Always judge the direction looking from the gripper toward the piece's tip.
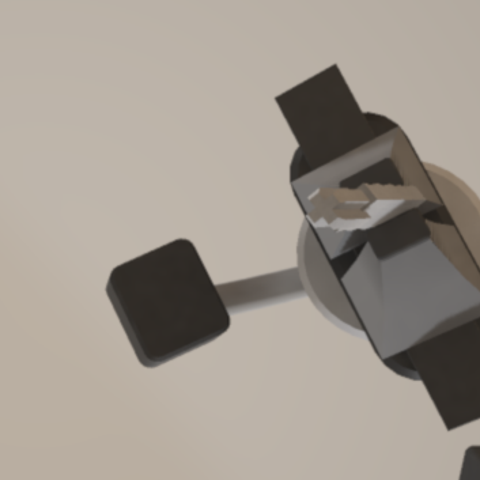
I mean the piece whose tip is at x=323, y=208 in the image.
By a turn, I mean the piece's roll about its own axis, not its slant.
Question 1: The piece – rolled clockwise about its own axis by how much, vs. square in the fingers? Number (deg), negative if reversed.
+10

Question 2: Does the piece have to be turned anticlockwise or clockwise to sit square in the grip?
Anticlockwise
